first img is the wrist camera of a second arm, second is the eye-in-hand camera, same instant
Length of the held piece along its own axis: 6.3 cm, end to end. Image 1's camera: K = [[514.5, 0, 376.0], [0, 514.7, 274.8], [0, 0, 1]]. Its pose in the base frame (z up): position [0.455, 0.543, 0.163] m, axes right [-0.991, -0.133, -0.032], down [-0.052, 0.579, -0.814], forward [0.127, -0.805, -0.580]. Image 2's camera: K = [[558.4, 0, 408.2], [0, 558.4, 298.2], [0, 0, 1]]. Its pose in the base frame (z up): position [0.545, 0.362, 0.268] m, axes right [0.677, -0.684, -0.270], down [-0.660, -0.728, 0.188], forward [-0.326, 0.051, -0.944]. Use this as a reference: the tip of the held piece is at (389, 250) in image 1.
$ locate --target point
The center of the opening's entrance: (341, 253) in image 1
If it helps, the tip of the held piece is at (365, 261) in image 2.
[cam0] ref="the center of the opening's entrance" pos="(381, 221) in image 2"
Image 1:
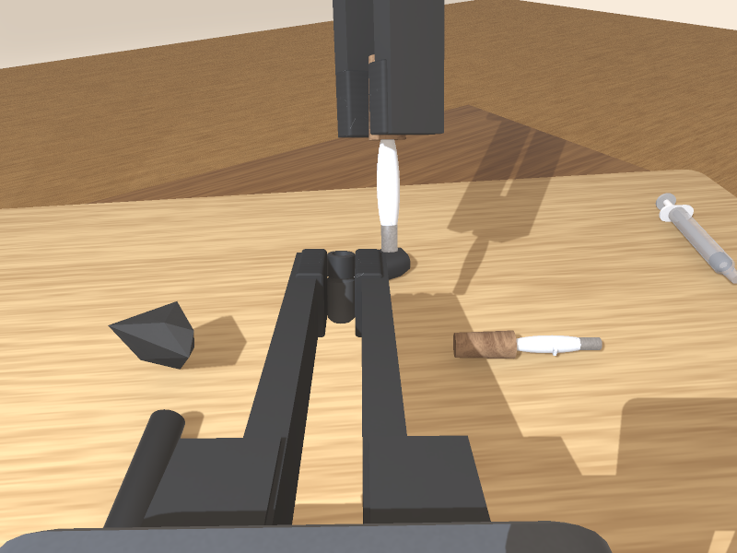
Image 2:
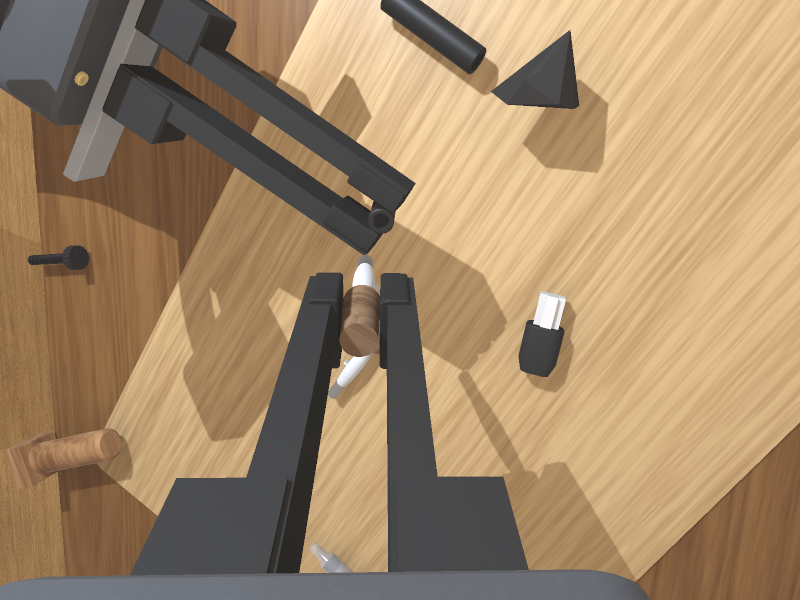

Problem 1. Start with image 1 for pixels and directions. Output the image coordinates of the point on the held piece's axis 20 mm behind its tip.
(388, 192)
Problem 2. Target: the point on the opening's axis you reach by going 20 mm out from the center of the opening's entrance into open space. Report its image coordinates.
(341, 194)
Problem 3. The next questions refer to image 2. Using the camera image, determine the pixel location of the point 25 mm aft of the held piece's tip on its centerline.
(363, 287)
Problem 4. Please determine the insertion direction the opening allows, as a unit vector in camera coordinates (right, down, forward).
[0.02, -0.43, 0.90]
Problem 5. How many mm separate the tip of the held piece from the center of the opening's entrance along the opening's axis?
0.3 mm
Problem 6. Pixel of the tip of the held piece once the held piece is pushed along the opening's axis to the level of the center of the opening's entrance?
(365, 260)
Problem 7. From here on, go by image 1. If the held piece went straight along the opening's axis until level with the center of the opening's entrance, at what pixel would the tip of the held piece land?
(389, 251)
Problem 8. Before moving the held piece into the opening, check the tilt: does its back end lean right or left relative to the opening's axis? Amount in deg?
2.3° left
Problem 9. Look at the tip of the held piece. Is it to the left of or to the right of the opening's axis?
right
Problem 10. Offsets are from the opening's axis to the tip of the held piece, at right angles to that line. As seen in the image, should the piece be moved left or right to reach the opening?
Left
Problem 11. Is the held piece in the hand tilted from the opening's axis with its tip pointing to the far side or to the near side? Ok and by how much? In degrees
2.4° to the near side
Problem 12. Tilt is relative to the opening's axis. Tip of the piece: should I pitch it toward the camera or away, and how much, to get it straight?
Away, 2.4°
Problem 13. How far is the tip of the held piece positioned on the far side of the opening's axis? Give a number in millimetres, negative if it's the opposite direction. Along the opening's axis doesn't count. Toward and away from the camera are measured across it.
3.5
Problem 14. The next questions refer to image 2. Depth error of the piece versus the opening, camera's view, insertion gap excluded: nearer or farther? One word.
farther
